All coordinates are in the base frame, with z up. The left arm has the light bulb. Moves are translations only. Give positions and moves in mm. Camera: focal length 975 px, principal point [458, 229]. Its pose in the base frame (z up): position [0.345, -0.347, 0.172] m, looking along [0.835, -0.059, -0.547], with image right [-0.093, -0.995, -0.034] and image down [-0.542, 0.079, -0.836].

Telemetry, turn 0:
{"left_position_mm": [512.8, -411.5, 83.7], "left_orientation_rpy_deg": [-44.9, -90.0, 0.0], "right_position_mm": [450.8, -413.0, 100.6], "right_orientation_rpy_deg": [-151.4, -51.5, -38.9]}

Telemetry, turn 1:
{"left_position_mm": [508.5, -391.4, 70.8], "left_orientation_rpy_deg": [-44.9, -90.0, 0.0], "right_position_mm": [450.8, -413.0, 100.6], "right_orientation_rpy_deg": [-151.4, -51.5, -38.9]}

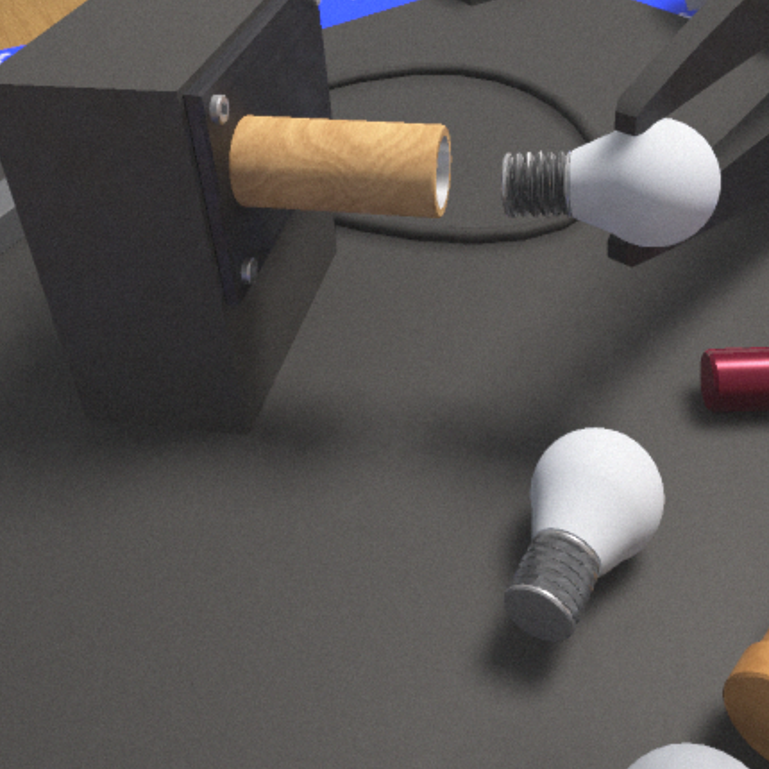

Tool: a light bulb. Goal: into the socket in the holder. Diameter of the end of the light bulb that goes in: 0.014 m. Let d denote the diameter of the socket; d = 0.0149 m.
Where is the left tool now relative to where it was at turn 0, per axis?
[-4.3, 20.1, -12.9]
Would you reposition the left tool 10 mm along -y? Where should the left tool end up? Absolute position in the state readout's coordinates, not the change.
[508.5, -401.4, 70.8]
